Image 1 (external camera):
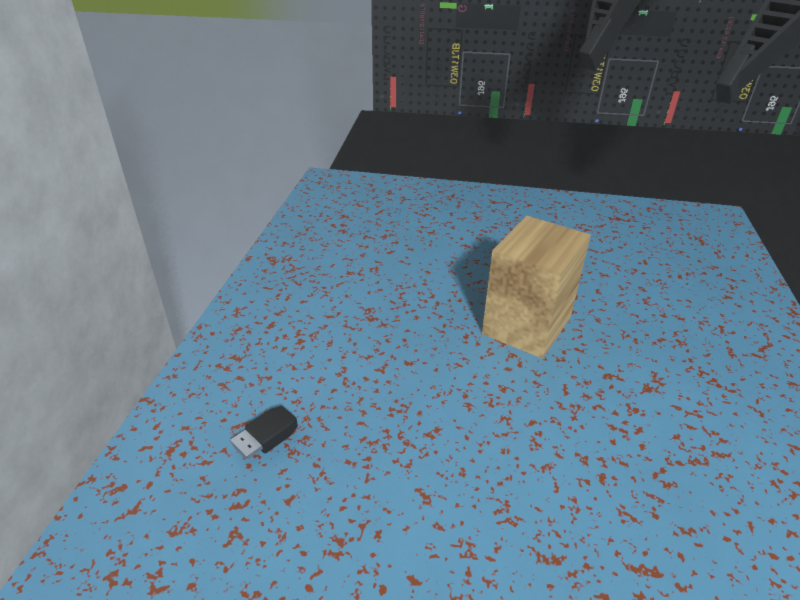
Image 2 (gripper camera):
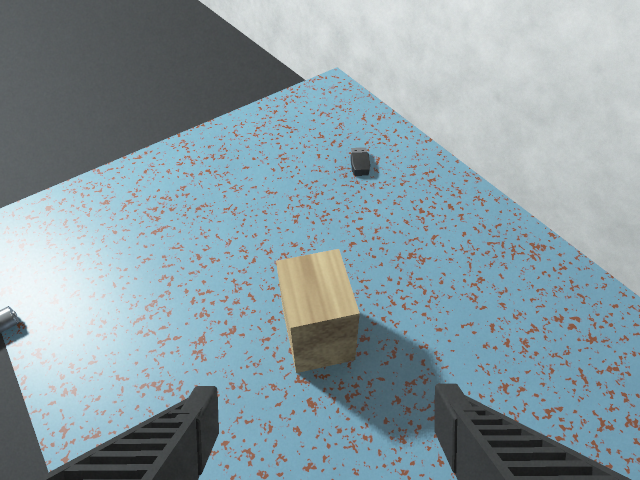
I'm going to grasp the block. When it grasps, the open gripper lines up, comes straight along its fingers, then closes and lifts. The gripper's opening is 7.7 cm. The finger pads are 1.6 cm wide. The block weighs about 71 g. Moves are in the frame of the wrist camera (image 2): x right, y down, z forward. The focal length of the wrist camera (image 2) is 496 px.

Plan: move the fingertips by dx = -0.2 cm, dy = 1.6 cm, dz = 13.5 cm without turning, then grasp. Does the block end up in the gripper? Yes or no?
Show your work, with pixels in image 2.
Open fingertips: (259, 362) and (381, 361)
Their height above the table: 1.8 cm
Way in: clear.
The fingers overlap it by 0.7 cm from their tips.
They meet a corner or a slope.
That's too steep for friction to hold.
Answer: No

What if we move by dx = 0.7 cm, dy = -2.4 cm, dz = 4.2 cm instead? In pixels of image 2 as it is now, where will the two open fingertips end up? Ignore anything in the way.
(252, 322) and (427, 320)

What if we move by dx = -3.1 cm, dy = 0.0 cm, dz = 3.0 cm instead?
(157, 385) and (342, 384)
